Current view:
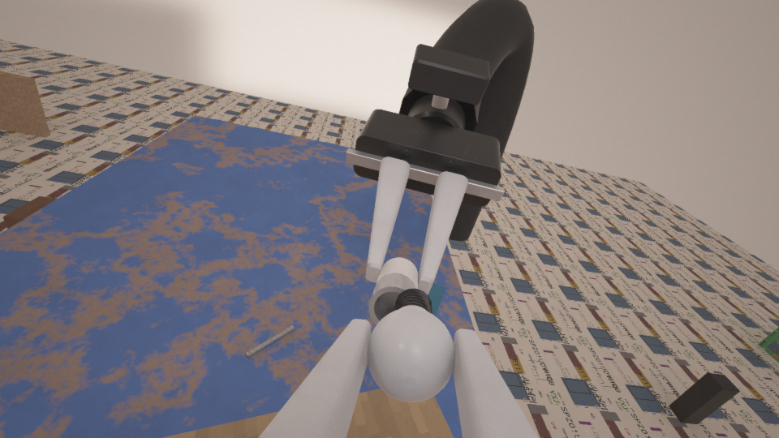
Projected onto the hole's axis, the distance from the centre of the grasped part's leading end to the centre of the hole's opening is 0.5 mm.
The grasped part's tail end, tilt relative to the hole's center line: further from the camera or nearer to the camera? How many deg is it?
2.5° further
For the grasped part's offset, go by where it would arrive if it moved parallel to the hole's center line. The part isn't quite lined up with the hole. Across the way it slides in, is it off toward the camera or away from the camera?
toward
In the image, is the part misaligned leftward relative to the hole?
No
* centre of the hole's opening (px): [392, 309]
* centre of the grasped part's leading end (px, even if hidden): [413, 304]
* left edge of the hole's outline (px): [374, 306]
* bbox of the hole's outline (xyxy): [374, 291, 411, 326]
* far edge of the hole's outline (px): [390, 326]
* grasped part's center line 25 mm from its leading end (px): [411, 335]
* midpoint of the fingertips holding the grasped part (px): [411, 343]
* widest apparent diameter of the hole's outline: 37 px
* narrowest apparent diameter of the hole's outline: 34 px
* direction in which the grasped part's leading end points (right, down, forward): [0.10, -0.24, 0.97]
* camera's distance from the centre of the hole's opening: 16.4 cm
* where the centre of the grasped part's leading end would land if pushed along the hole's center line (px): [413, 303]
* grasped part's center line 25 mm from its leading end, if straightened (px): [411, 332]
